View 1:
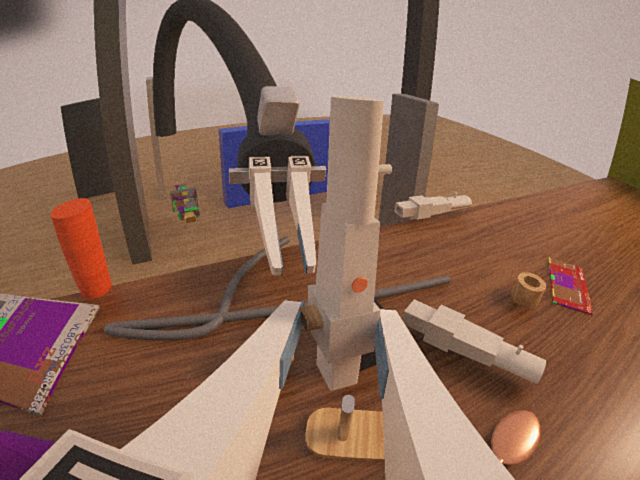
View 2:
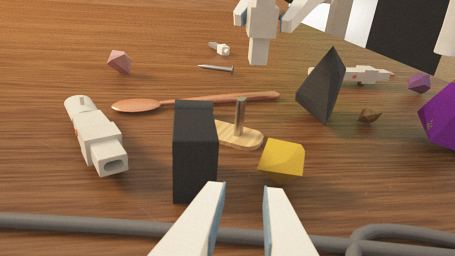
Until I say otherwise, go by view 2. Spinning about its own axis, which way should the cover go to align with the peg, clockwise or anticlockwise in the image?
It should go clockwise.
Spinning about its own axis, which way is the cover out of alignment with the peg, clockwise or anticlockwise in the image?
It's out anticlockwise.
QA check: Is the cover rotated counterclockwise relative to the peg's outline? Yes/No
Yes
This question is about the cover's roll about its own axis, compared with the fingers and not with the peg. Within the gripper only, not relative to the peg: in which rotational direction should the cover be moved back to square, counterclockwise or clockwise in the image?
Clockwise
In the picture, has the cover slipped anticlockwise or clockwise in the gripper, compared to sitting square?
anticlockwise
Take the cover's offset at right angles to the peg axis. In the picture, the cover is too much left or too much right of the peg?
Too much right
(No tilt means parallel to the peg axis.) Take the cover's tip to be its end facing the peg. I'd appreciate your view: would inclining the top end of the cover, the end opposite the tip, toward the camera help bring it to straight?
No
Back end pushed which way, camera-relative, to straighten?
Away from the camera.
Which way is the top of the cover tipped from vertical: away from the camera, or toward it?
toward
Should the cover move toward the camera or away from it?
toward
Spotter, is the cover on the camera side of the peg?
No
